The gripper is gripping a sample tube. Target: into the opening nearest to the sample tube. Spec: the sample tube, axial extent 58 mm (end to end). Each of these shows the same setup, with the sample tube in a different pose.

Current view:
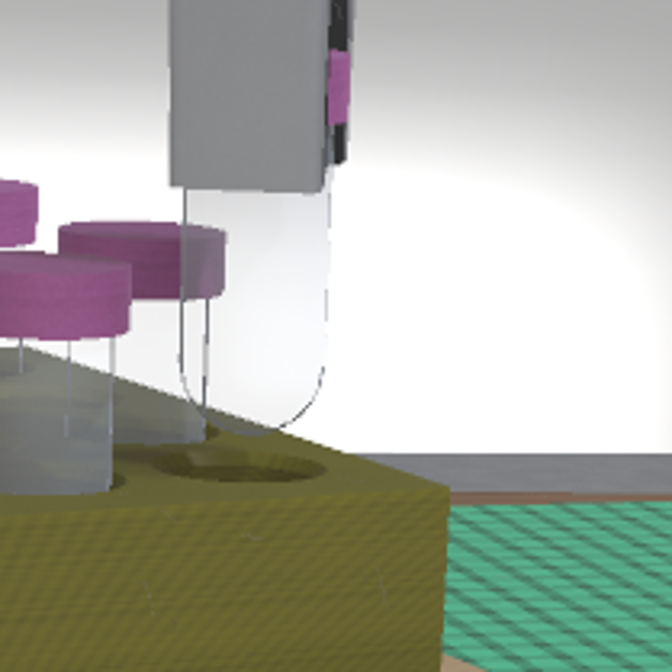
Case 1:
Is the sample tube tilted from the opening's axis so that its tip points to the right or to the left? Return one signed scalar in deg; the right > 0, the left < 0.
0.7
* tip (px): [250, 432]

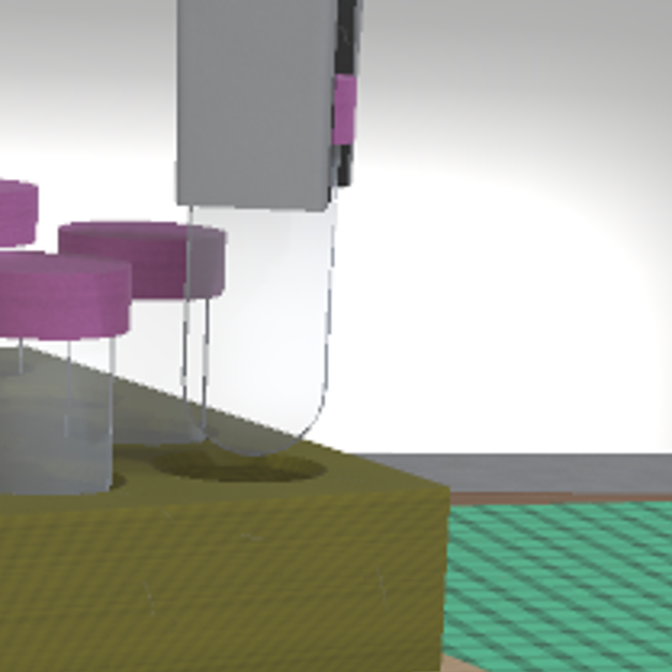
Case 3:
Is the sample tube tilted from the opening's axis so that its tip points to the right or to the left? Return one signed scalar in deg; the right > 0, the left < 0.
-0.1
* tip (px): [251, 453]

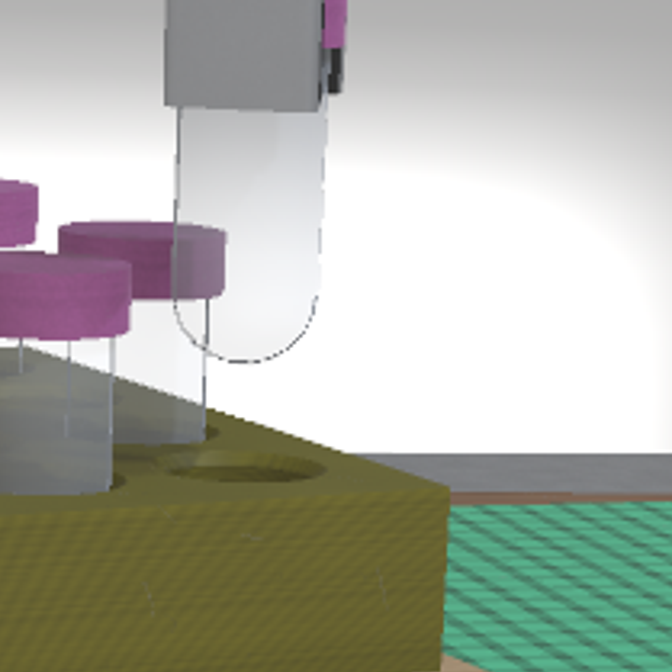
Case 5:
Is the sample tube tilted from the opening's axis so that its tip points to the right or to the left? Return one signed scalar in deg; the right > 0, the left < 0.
0.0
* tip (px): [242, 362]

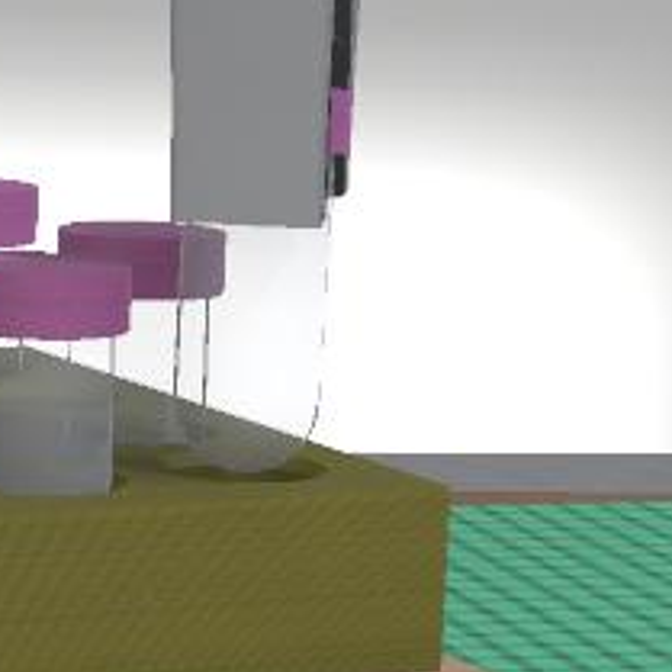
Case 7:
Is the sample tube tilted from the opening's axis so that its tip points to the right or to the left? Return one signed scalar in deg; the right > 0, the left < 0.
-0.8
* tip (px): [242, 470]

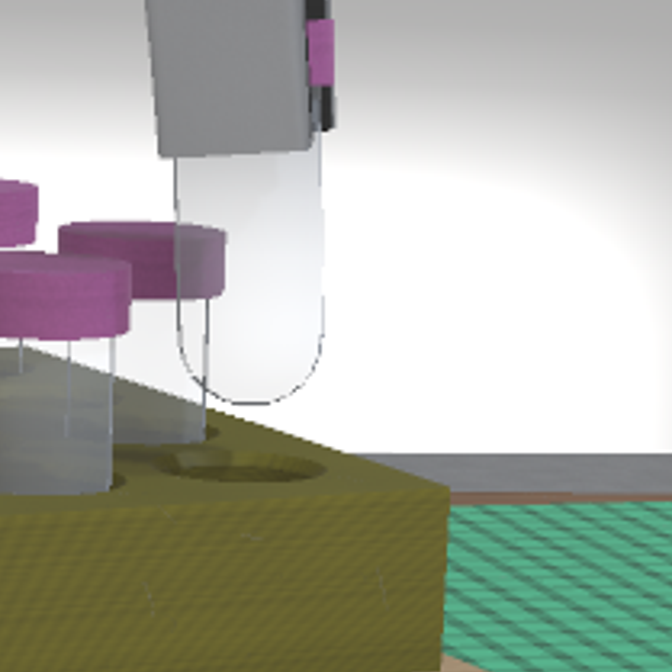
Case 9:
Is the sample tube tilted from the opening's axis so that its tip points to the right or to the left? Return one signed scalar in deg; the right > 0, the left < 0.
3.6
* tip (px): [252, 405]

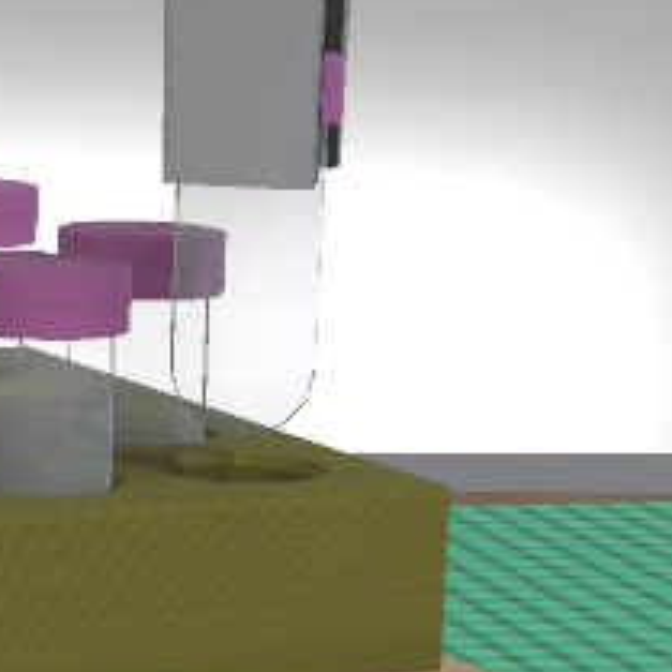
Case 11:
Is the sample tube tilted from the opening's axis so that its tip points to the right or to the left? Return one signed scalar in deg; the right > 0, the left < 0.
0.0
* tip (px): [240, 434]

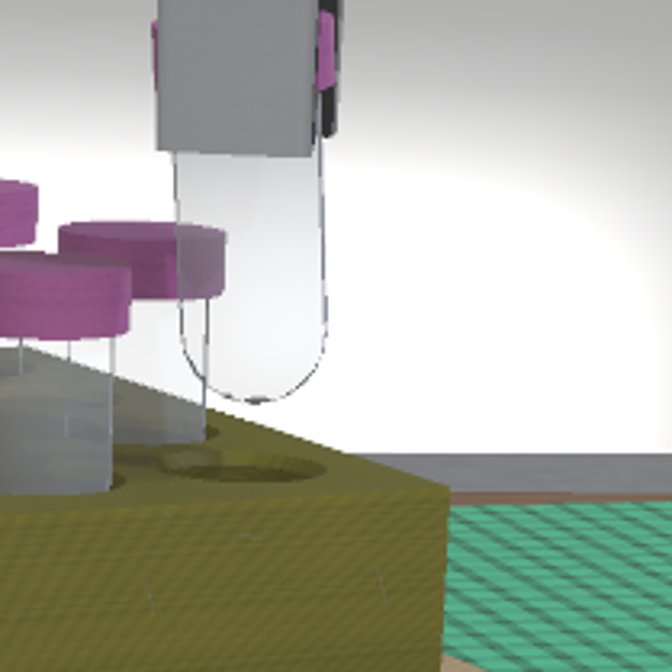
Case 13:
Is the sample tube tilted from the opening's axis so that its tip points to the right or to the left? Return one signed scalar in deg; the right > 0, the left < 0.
4.4
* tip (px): [256, 400]

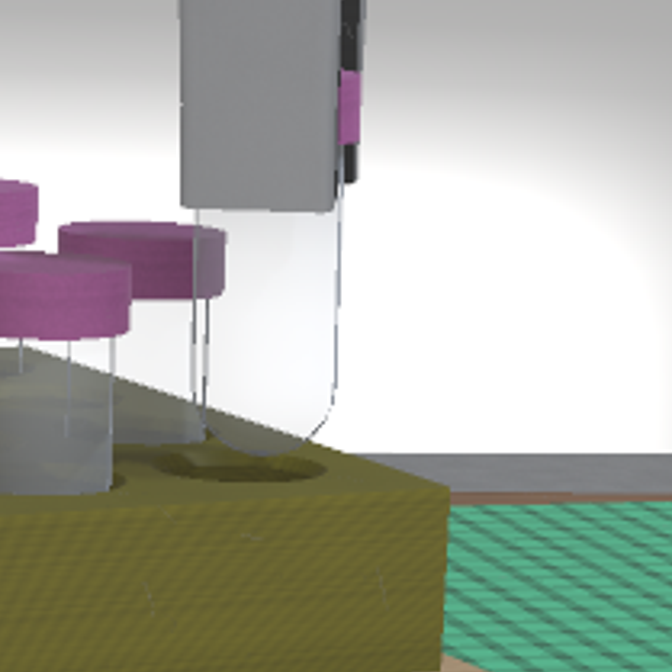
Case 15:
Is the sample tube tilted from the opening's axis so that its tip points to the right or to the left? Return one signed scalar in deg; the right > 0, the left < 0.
1.0
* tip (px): [262, 453]
